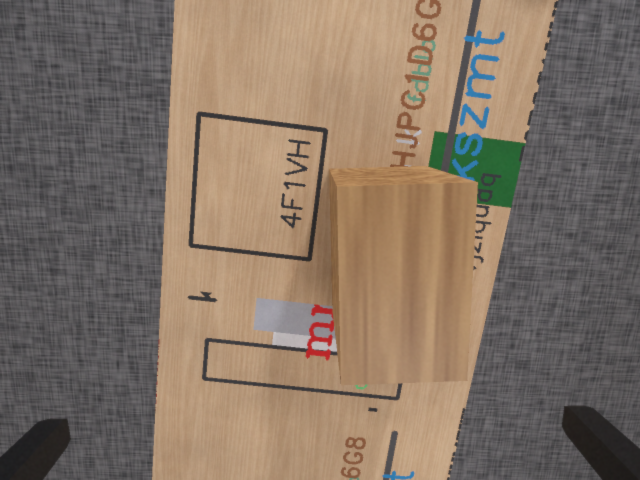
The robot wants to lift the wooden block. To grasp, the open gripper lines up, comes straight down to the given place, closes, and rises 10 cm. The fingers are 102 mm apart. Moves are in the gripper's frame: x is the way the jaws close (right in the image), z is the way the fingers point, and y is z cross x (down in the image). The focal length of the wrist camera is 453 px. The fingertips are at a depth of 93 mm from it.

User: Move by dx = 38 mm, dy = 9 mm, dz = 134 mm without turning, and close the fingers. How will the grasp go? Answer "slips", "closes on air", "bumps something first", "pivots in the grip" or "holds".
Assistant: holds
